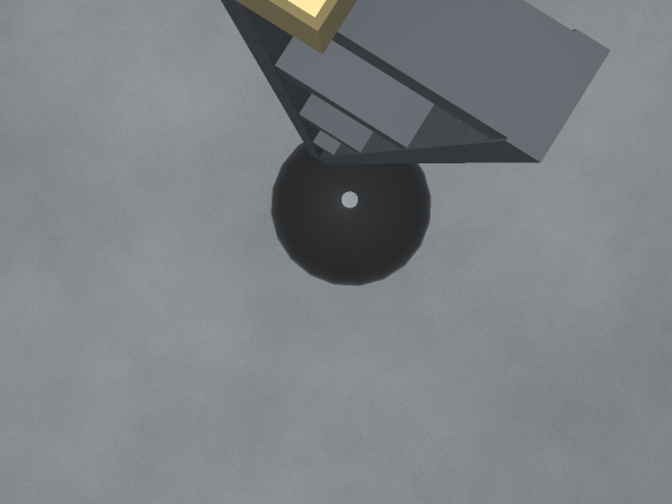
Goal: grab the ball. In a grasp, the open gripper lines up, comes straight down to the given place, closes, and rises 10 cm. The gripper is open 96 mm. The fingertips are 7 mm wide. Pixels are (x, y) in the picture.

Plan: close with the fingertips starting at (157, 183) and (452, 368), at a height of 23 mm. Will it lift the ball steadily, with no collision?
No
